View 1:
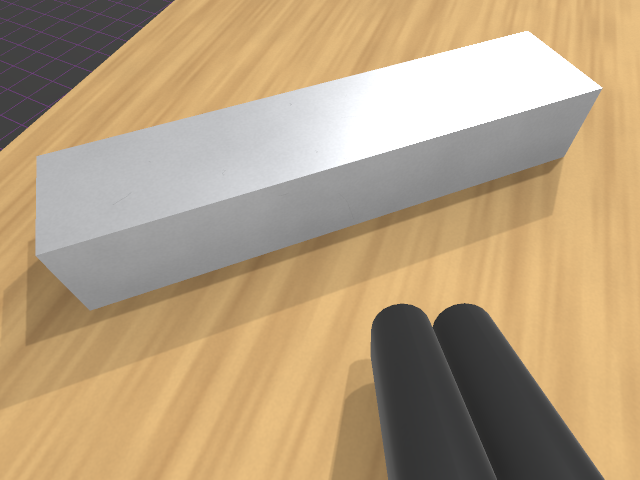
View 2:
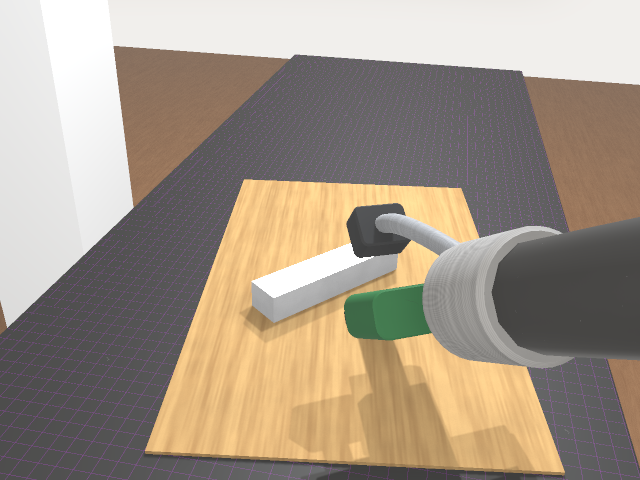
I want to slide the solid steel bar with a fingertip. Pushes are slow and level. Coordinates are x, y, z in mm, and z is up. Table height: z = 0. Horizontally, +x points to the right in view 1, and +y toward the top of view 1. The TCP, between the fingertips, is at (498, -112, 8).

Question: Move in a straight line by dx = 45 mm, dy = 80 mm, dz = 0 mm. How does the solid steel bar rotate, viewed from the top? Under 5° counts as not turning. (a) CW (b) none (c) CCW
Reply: c

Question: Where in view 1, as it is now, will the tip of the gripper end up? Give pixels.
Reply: (530, 113)

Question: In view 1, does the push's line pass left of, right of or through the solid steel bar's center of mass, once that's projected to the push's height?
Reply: Right of it
